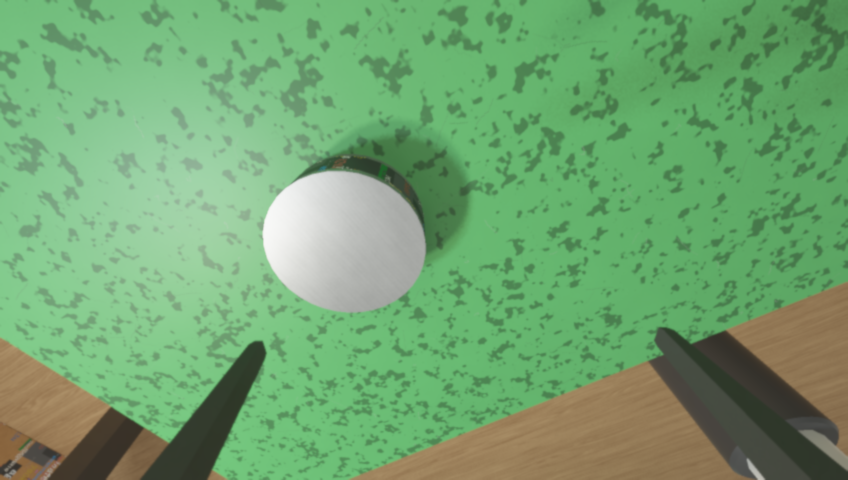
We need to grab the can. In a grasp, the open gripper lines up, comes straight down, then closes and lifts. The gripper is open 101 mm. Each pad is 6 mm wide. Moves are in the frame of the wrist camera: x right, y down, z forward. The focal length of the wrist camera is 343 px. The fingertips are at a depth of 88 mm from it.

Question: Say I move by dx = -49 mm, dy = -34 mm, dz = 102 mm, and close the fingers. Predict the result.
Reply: It's held firmly, and lifts cleanly.

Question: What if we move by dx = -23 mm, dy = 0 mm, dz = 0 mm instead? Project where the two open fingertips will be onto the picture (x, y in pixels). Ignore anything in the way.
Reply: [175, 346] and [567, 333]
